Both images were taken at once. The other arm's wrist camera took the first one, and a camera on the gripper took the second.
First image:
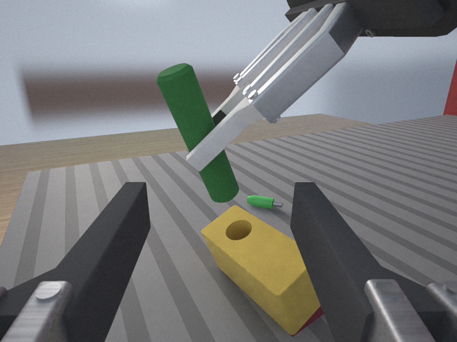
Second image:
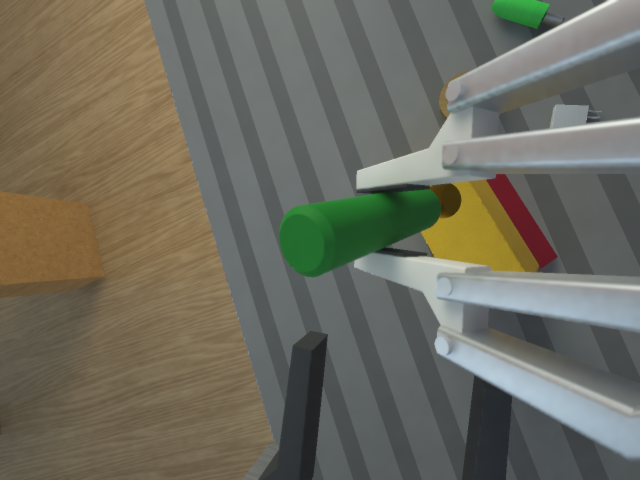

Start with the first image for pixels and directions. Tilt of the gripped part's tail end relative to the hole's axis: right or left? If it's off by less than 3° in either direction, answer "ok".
ok
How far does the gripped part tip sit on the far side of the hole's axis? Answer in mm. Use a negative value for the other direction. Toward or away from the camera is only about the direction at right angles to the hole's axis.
-1.8
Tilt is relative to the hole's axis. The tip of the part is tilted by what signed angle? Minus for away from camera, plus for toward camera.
-2°
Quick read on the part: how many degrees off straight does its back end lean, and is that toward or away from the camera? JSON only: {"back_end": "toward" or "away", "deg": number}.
{"back_end": "toward", "deg": 2}
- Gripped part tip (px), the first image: (225, 194)
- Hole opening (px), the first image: (238, 229)
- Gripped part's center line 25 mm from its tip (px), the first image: (212, 163)
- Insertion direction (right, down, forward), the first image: [0.30, 0.80, 0.52]
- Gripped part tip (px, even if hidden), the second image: (420, 208)
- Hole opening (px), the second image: (442, 200)
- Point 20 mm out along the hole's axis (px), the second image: (429, 202)
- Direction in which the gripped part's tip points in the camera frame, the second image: [0.61, -0.18, 0.78]
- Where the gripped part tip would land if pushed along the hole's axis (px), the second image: (443, 203)
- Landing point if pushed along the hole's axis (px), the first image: (240, 230)
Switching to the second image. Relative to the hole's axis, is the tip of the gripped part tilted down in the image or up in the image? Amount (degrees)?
2° up
